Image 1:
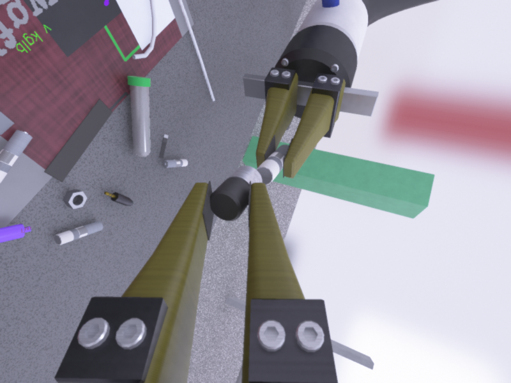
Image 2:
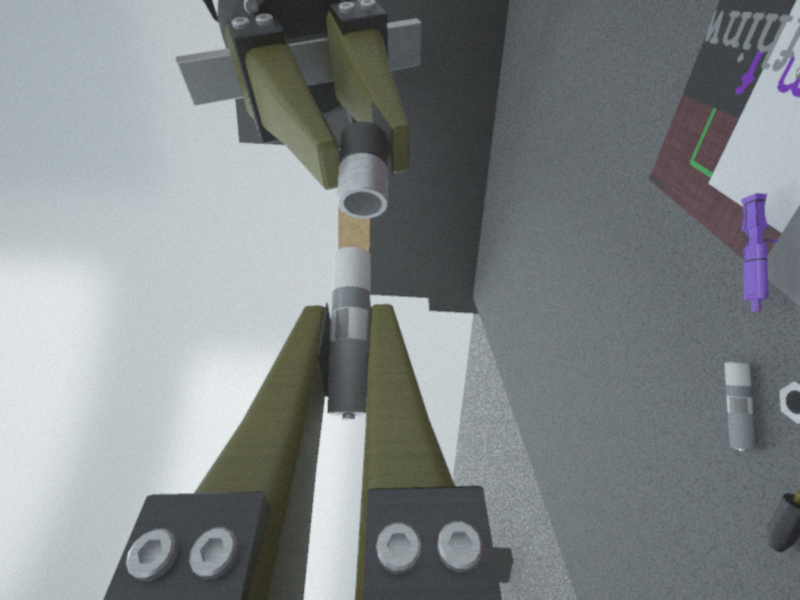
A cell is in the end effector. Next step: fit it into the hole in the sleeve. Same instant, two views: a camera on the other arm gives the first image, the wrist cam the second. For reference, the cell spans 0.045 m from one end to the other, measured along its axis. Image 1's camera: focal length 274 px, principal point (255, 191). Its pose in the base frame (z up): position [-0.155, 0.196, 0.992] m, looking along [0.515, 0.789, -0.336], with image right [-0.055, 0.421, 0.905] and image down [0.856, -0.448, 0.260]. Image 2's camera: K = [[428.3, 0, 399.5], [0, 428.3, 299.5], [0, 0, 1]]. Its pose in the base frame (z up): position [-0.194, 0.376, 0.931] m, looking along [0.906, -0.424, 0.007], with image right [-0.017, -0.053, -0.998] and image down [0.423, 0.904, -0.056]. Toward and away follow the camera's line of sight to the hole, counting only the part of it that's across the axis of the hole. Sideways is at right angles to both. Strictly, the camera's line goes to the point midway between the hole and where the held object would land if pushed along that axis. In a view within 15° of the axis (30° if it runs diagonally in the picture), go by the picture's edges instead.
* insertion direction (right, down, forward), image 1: [-0.35, 0.47, -0.81]
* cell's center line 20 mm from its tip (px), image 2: (350, 321)
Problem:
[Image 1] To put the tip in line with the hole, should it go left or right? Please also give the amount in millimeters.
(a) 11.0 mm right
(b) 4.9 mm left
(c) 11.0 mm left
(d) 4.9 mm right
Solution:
b
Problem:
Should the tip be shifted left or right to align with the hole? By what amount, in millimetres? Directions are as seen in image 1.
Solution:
4.9 mm left
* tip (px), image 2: (352, 254)
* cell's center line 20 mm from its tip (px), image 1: (274, 163)
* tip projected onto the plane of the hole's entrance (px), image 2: (353, 213)
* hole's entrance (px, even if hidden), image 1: (248, 179)
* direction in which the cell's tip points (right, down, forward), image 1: [-0.35, 0.41, -0.84]
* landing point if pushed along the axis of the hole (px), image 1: (253, 188)
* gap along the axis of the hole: 14.3 mm
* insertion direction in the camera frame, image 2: [-0.02, -0.91, 0.42]
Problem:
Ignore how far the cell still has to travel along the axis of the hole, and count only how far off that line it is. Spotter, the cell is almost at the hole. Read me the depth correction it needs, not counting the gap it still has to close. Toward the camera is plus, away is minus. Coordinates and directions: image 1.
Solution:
+2.1 mm
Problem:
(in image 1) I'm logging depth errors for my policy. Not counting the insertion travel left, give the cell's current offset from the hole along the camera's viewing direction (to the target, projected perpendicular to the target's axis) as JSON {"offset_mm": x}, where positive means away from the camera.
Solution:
{"offset_mm": 2.1}
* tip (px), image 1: (263, 176)
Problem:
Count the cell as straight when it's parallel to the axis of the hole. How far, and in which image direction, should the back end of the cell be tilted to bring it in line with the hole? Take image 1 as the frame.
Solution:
2.3° to the left
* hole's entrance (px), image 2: (362, 204)
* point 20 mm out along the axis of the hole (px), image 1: (262, 163)
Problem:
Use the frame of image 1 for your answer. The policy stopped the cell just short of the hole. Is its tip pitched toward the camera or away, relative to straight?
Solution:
Its tip is pitched toward the camera.
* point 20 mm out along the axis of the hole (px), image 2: (361, 264)
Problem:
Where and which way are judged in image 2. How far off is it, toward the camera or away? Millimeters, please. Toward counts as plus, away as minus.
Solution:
-4.5 mm
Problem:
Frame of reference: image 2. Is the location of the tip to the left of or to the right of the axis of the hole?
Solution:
left
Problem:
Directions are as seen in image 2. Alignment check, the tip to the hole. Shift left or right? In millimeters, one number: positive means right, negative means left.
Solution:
2.7
